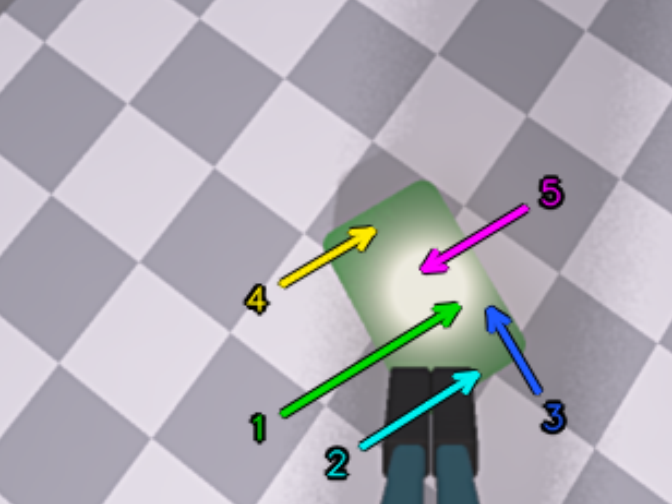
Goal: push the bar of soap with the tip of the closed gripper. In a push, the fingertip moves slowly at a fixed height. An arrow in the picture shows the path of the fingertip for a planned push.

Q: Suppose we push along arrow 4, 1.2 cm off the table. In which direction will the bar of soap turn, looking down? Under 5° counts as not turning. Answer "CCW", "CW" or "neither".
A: CW

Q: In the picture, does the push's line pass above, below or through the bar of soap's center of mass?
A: Above it

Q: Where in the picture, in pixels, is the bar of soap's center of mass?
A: (423, 293)

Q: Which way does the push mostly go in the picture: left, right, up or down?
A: right

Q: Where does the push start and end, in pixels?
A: From (282, 283) to (371, 231)
